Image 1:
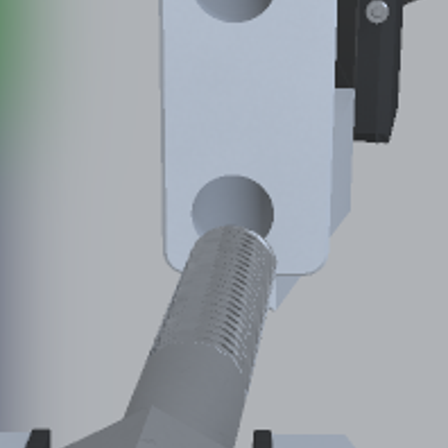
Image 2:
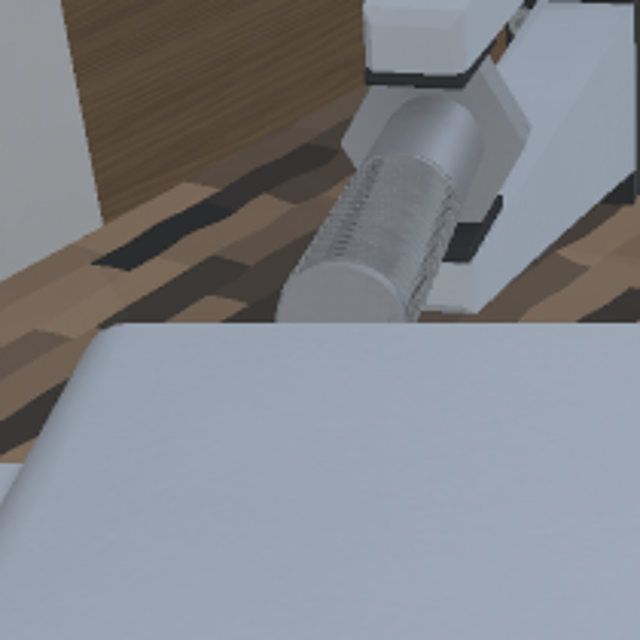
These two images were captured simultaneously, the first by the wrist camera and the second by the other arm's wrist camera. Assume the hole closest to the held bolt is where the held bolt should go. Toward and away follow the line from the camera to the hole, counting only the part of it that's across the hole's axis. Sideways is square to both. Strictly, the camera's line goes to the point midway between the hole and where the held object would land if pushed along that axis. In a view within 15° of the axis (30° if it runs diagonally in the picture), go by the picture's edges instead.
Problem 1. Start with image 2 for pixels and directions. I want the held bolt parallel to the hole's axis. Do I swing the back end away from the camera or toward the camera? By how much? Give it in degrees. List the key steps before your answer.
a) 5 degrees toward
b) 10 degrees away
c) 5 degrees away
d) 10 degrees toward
Tip at (341, 325)
50 mm back along its center line: (416, 178)
If it were straight, that would be at (400, 132)
The difference has a component of 37.1 px away from the camera
At about 8.56 px/mm, that's 37.1 / 8.56 = 4.3 mm
Its back end leans asin(4.3 / 50) = 5° that way, so its tip points toward the camera
So: a

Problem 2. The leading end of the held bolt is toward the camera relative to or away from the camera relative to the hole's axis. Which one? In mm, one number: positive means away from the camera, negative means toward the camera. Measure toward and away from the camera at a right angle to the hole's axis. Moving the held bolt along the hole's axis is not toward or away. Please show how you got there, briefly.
Image 2: tip at (341, 325), hole at (240, 497)
Image 1: tip at (232, 266), hole at (232, 214)
Let g be the gap along the axis, d the offset away from image 2's camera, and s the offset to the right in image 2
s ≈ 3.4 mm
In image 2 it looks 16.8 mm out along the axis: 0.52 g - 0.85 d + 0.02 s = 16.8
In image 1 it looks 0.2 mm across the axis (right is positive): -0.93 d - 0.36 s = 0.2
Solving: g = 29.7 mm, d = -1.5 mm
So: -1.5
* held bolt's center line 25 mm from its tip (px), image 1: (208, 340)
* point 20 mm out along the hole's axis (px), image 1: (231, 264)
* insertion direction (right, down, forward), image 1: [-0.02, -0.43, 0.90]
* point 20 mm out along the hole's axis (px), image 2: (281, 378)
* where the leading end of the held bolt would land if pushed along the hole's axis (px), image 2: (290, 494)
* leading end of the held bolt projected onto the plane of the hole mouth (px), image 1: (234, 190)
